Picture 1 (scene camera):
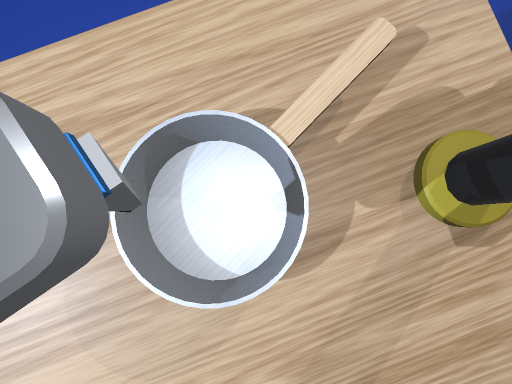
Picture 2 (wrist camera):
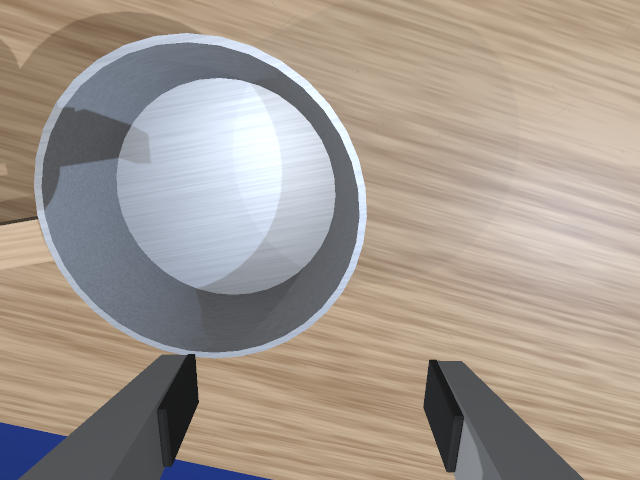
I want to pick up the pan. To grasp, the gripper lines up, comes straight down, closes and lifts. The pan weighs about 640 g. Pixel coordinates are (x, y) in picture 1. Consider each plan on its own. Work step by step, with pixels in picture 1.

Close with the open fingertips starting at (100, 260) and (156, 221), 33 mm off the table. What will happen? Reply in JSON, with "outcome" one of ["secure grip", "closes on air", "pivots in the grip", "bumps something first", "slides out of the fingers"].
Way in: clear.
The fingers overlap it by 23 mm from their tips.
Width at the pads: 11 mm
Once gripped, the pads press on it about 15° from head-on.
Weight: about 640 g
Center of mass: (221, 201), 83 mm horizontally from the middle of where it's gripped
That's more twist than the pads can resist.
Answer: {"outcome": "pivots in the grip"}

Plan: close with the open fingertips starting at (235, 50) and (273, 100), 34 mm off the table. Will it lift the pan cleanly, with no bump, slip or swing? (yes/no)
Way in: clear.
Between the pads: nothing. They close 27 mm to the side of it.
Answer: no
